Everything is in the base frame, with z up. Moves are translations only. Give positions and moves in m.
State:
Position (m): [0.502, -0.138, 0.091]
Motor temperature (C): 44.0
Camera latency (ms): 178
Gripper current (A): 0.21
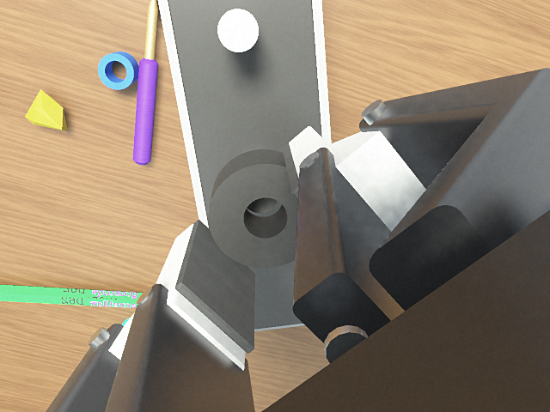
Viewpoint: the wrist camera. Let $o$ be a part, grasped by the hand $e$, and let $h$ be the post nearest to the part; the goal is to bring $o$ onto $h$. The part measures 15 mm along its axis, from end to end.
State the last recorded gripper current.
0.21 A
